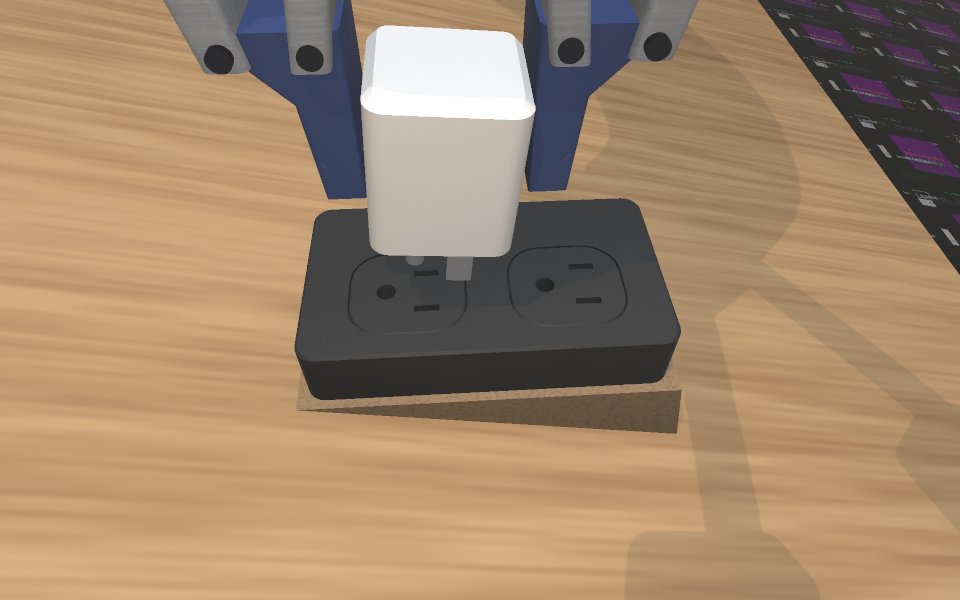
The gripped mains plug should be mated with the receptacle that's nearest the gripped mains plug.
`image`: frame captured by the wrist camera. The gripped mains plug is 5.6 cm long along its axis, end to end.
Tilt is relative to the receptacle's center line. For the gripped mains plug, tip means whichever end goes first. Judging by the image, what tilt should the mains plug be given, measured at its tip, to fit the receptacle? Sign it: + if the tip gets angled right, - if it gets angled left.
5°
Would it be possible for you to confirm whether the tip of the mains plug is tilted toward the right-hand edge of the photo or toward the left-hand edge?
It is tilted toward the left-hand edge.
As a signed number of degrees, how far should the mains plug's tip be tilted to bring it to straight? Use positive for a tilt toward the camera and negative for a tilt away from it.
+2°
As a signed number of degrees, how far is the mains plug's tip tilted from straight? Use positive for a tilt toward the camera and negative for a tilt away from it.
-2°
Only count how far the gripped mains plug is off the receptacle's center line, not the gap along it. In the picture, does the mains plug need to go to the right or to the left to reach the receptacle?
It needs to go to the left.
